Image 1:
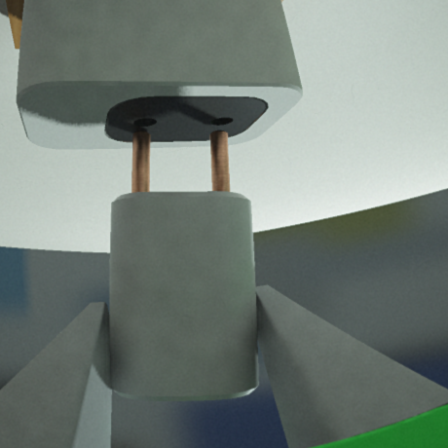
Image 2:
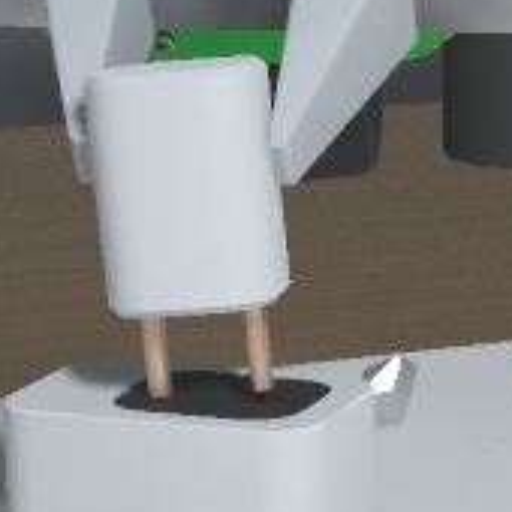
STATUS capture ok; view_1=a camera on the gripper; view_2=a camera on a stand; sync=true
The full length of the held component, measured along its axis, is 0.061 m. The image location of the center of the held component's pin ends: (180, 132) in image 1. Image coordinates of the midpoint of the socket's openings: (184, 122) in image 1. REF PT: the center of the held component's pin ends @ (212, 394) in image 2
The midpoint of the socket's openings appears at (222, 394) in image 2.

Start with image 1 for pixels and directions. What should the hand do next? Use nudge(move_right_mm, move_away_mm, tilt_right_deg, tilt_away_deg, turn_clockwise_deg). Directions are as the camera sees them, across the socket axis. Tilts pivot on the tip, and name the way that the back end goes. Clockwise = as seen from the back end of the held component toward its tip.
nudge(1.3, -4.1, 5, 2, 12)
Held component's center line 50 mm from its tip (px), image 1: (183, 342)
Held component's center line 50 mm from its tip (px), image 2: (181, 126)
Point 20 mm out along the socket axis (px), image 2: (220, 290)
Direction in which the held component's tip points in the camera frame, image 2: [0.08, 0.98, 0.17]
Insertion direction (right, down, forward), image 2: [-0.01, 0.98, 0.20]
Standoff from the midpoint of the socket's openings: 1 mm
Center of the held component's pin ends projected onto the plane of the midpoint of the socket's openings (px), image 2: (212, 400)
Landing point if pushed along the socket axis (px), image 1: (179, 128)
